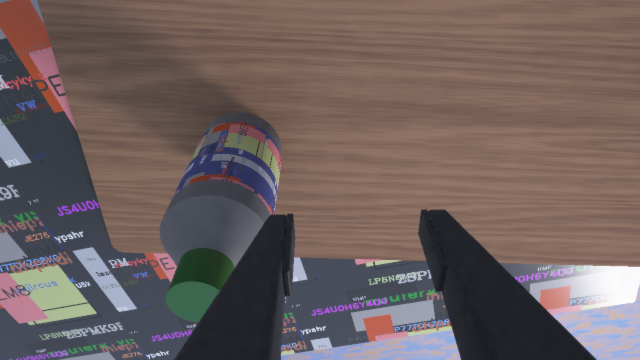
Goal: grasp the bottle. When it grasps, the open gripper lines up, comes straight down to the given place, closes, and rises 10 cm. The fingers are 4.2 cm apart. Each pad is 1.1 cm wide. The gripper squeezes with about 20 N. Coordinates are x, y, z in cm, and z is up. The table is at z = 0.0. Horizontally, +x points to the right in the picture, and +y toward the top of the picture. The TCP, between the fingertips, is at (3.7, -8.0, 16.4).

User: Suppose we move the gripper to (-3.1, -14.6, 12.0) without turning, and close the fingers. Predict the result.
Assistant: It's held firmly, and lifts cleanly.

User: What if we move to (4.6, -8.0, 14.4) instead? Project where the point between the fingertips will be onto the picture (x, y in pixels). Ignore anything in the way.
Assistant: (375, 189)

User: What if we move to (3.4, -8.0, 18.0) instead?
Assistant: (350, 255)
